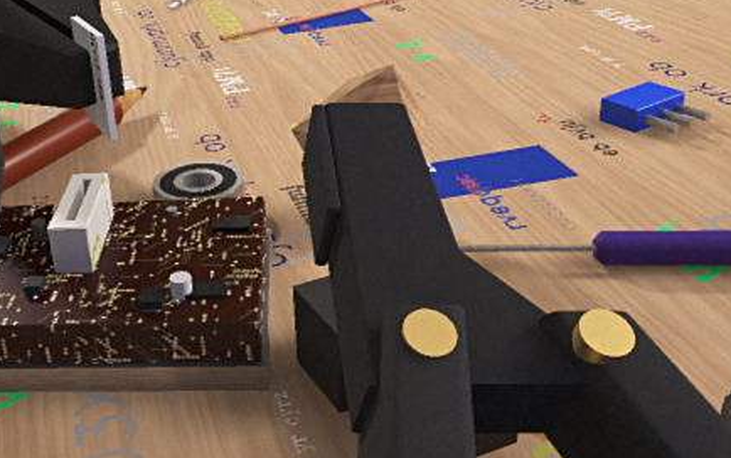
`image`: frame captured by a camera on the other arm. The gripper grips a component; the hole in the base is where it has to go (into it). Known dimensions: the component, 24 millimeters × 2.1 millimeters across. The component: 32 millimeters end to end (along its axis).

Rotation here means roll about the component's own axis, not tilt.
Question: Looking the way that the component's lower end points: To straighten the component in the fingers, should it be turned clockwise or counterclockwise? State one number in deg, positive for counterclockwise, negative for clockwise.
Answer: 10
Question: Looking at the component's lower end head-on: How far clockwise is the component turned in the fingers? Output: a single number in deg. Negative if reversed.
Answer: -10
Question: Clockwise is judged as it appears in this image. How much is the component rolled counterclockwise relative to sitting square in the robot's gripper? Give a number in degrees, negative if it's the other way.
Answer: -10
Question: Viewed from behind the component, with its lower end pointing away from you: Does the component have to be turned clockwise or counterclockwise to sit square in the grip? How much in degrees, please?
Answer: counterclockwise, 10°
